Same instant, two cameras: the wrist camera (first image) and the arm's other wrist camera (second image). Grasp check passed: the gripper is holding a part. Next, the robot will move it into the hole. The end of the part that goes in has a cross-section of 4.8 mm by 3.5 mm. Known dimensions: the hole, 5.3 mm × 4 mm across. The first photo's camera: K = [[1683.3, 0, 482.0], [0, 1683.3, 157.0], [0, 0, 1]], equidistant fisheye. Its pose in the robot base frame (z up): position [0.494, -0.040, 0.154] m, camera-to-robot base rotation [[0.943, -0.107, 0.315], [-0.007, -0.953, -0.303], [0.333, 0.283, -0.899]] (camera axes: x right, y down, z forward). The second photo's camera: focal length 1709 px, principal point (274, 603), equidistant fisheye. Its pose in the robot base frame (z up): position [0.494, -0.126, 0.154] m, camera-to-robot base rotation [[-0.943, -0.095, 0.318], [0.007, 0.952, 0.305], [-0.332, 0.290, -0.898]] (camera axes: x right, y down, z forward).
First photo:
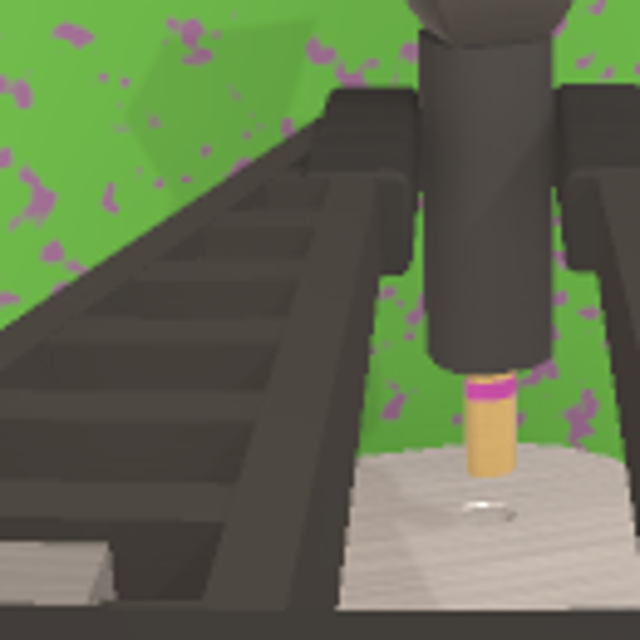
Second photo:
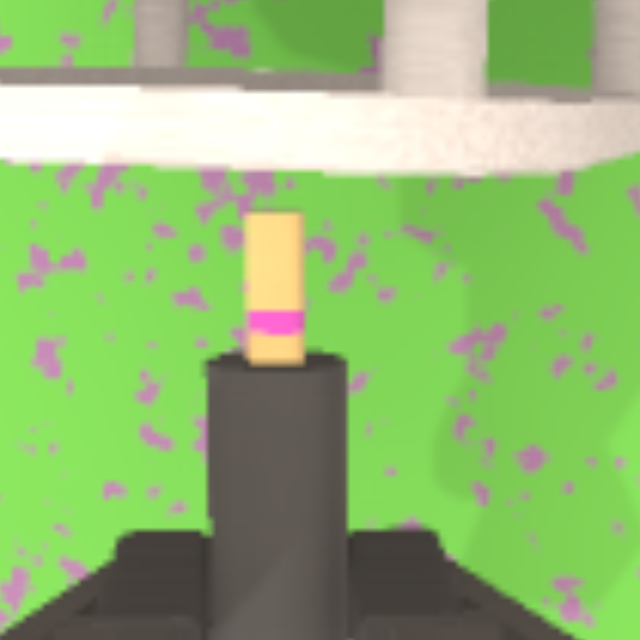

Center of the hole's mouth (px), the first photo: (487, 513)
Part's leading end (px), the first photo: (491, 469)
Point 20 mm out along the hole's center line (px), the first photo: (495, 325)
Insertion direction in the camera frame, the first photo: [-0.04, 0.96, 0.29]
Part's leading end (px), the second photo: (274, 211)
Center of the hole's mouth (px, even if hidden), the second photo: (277, 117)
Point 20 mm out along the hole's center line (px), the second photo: (269, 351)
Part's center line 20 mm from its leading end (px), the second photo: (277, 451)
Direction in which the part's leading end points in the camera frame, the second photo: [-0.01, -0.95, -0.30]
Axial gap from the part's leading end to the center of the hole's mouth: 0.8 cm
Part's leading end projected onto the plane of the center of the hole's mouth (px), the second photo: (277, 120)
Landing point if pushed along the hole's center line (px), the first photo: (488, 538)

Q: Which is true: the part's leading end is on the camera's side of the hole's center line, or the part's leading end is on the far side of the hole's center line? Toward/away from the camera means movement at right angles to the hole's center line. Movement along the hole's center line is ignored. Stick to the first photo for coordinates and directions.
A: Camera's side

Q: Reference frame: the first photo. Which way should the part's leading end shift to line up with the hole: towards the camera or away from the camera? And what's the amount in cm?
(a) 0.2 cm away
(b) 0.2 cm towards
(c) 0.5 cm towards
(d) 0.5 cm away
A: d

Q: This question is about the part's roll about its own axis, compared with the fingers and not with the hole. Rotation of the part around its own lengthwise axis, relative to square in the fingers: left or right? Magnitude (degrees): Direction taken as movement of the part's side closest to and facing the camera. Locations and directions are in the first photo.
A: Hard to tell from this view: probably between 14° left and 31° right. A closer look or another angle would help.

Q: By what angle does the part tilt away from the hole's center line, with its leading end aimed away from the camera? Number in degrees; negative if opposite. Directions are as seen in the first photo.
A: 1

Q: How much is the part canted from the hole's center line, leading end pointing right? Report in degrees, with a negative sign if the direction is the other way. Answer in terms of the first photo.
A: 3

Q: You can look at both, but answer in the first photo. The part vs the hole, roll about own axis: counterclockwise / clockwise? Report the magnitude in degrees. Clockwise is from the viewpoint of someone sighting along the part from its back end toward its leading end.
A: Can't tell exactly from this view: somewhere between 20° clockwise and 25° counterclockwise. I'd look again from closer, or from another side.

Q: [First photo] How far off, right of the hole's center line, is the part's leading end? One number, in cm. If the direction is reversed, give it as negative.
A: 0.0

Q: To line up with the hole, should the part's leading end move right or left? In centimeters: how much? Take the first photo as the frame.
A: 0.0 cm
